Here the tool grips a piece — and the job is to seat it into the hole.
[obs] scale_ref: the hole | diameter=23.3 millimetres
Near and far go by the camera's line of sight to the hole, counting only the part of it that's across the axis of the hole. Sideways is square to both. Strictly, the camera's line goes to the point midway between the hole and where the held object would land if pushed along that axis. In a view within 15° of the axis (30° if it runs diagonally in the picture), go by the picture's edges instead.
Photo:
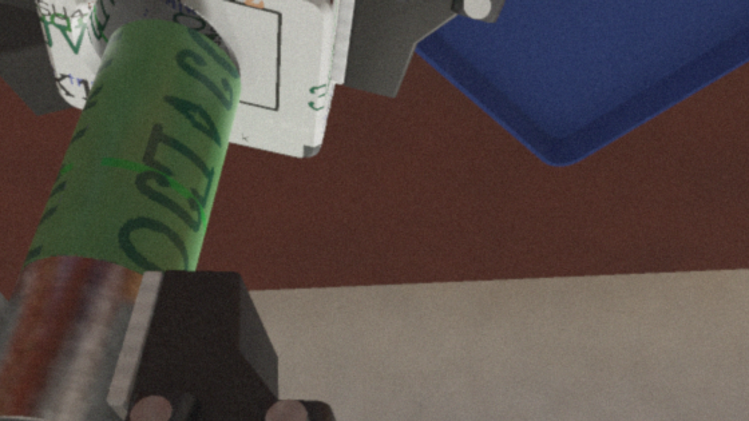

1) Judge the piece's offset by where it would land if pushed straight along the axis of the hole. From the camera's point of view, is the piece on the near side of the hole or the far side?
The near side.
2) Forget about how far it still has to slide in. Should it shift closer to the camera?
No
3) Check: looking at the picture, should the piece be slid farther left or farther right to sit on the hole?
Farther left
